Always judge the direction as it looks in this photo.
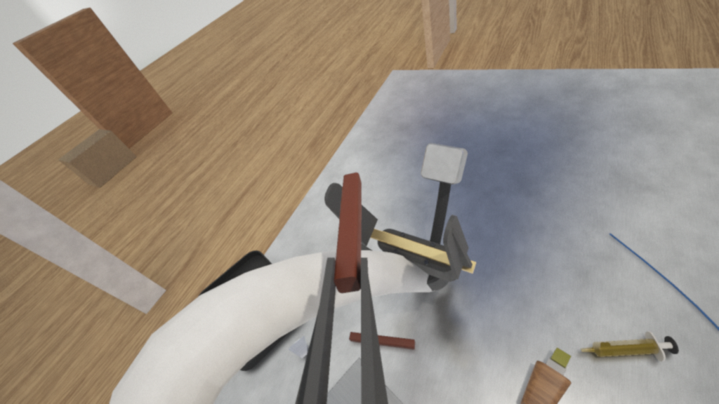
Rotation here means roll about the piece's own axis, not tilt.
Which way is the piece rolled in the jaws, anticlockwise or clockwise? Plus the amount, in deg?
Anticlockwise, 14°

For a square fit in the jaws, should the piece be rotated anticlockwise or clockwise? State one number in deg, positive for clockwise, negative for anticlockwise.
14

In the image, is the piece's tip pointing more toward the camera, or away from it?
Away
